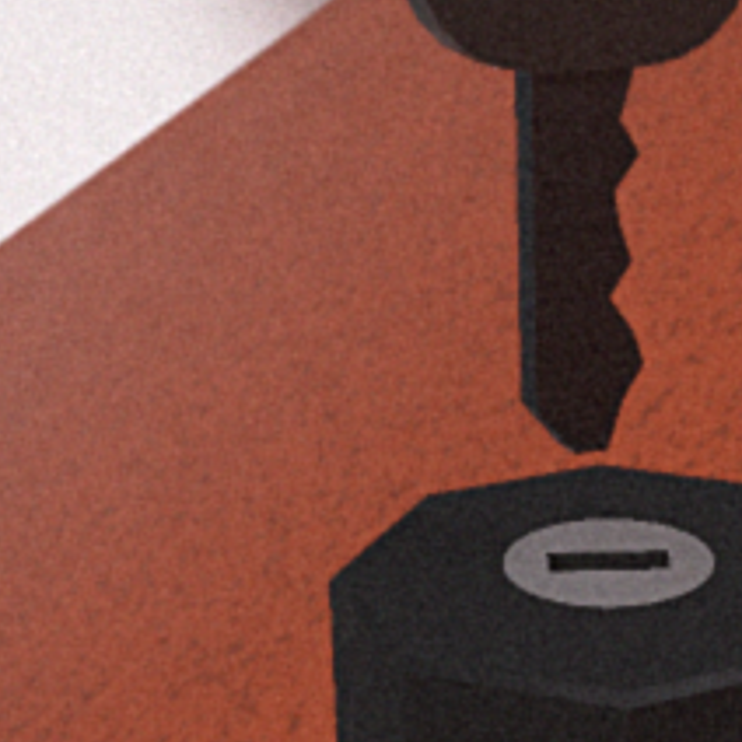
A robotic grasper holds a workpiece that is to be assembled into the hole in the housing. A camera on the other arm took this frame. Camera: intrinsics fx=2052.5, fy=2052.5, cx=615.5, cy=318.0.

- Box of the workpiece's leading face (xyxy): [558, 439, 608, 455]
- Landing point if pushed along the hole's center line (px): [584, 577]
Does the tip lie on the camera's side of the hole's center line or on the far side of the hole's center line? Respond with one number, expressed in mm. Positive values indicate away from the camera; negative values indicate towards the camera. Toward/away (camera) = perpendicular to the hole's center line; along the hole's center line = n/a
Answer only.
-2.3
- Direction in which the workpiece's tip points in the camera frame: [0.00, 0.97, 0.23]
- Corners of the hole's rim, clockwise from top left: [546, 553], [668, 550], [671, 569], [547, 572]
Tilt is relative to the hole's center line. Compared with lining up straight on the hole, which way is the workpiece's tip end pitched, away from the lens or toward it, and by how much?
Toward the lens, 4°
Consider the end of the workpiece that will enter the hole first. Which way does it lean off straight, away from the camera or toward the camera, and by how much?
Toward the camera, 4°
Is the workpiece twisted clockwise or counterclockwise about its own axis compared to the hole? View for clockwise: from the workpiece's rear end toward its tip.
Counterclockwise
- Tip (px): [583, 447]
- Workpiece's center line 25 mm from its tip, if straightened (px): [580, 34]
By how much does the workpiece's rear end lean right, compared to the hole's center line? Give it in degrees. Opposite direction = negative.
0
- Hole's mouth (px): [608, 561]
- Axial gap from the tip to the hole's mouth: 8.5 mm
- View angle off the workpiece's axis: 73 degrees
